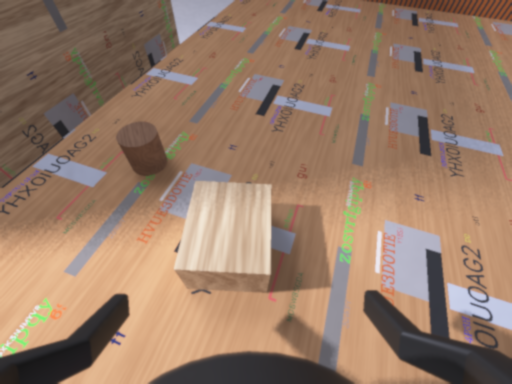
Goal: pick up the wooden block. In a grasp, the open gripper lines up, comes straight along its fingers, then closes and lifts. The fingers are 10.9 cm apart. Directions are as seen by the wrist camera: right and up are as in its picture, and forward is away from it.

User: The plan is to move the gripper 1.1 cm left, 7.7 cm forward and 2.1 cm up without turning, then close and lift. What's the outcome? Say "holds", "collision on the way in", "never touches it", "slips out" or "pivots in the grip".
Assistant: holds
